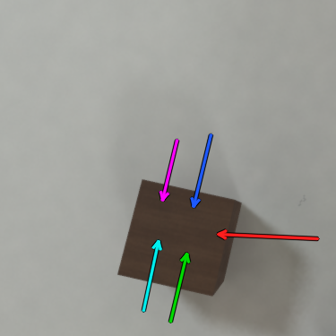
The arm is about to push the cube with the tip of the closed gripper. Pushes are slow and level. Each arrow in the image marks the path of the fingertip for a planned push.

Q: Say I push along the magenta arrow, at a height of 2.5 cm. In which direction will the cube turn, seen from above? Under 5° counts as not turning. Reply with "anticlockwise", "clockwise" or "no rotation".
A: anticlockwise

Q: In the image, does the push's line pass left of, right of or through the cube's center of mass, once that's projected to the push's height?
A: Left of it

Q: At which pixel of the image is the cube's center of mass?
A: (186, 234)

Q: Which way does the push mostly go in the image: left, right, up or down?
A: down

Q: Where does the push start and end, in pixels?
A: From (177, 140) to (162, 199)
